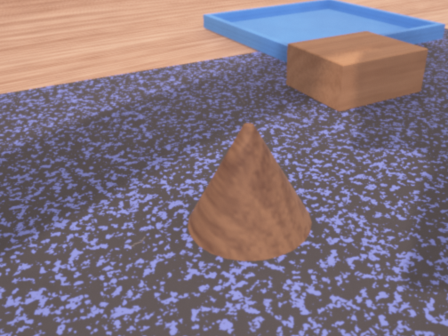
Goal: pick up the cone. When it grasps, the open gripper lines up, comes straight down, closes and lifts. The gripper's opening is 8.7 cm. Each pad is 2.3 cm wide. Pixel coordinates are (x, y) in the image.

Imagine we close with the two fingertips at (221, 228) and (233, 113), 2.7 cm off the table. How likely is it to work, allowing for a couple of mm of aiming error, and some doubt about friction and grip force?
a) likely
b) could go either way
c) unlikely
b
